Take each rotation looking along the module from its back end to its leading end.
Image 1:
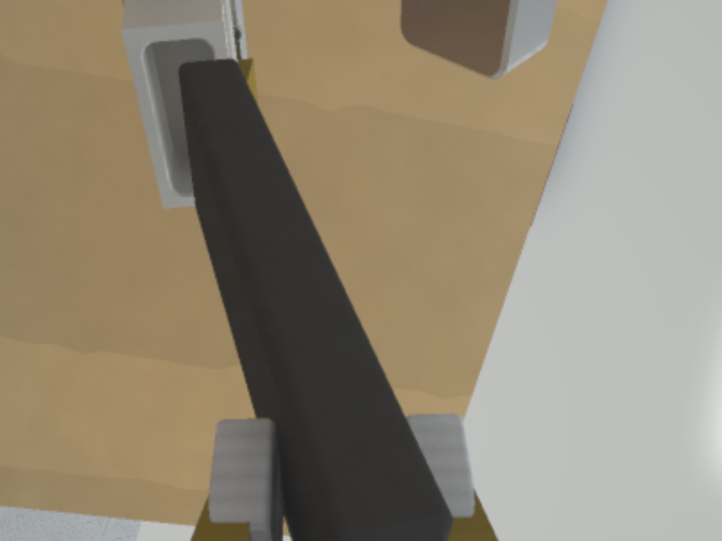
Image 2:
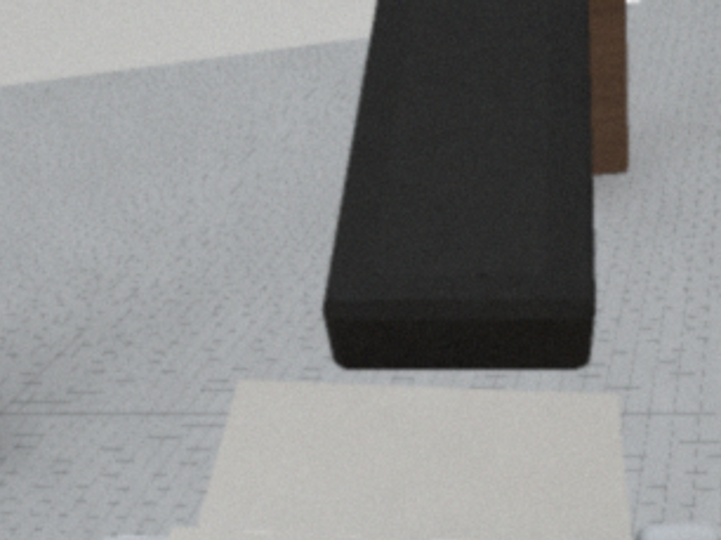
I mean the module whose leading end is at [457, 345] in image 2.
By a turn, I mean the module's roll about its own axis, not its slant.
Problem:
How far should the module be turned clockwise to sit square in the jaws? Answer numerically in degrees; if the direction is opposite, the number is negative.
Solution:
-3
